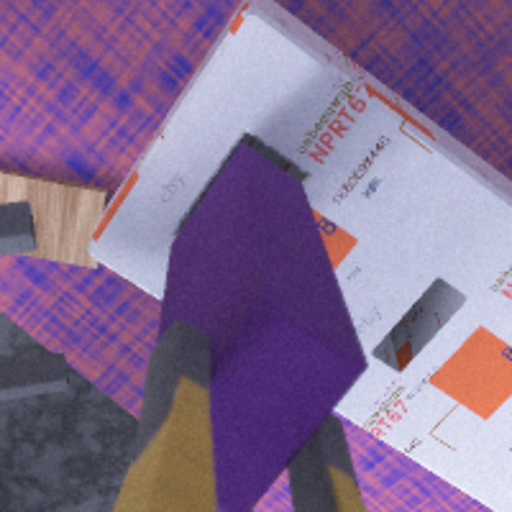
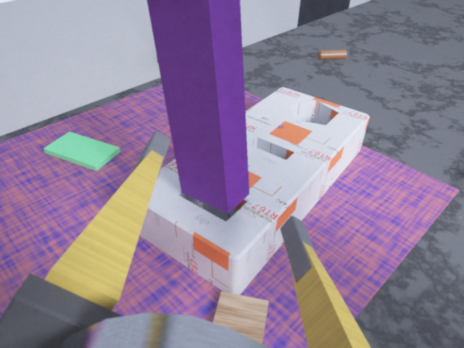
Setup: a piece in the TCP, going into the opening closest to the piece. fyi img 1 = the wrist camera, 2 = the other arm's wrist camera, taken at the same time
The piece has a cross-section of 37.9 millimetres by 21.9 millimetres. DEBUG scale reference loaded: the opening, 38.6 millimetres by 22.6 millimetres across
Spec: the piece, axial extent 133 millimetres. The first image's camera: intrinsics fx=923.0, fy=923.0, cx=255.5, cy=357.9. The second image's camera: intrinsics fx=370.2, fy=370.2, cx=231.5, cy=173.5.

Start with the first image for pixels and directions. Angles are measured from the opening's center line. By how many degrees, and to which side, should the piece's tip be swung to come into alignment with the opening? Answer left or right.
3 degrees, right

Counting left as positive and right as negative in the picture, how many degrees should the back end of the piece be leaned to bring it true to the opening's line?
3°

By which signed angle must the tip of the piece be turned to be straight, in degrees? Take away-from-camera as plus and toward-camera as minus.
-5°
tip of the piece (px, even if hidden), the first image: (235, 213)
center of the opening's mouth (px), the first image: (240, 205)
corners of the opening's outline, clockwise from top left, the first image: (246, 132), (308, 176), (234, 272), (174, 232)
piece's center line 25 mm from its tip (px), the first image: (237, 237)
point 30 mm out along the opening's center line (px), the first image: (235, 242)
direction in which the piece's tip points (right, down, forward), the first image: [-0.04, -0.41, 0.91]
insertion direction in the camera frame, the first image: [0.03, -0.49, 0.87]
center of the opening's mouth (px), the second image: (212, 197)
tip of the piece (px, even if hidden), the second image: (215, 194)
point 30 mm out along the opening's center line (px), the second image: (212, 159)
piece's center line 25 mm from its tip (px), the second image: (211, 161)
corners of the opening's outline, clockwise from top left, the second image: (178, 194), (201, 176), (247, 200), (225, 220)
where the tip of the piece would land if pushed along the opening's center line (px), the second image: (215, 198)
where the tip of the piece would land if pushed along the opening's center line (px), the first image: (236, 210)
